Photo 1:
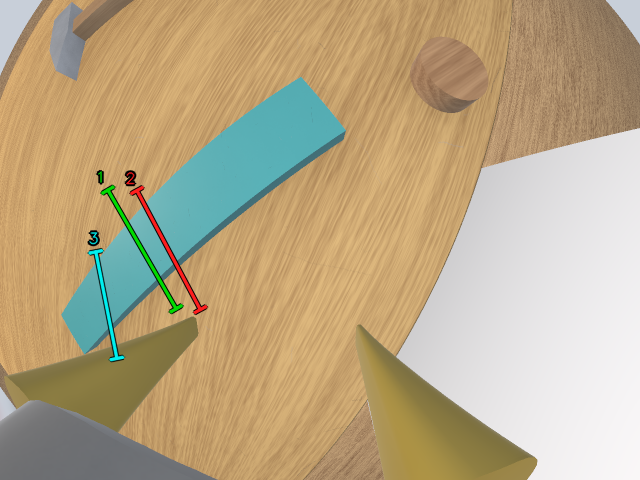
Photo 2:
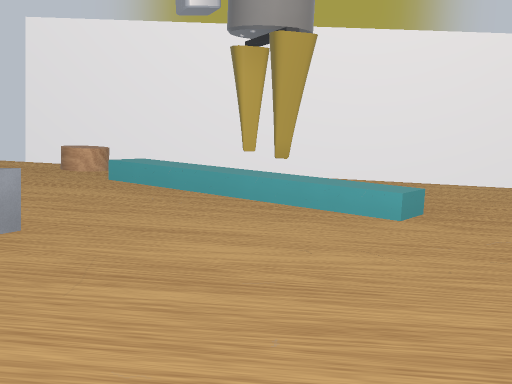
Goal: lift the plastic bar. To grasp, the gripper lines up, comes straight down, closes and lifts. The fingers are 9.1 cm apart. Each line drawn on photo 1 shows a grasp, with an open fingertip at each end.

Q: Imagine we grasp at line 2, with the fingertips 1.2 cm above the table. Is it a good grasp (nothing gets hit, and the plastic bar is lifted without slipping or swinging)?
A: Yes.
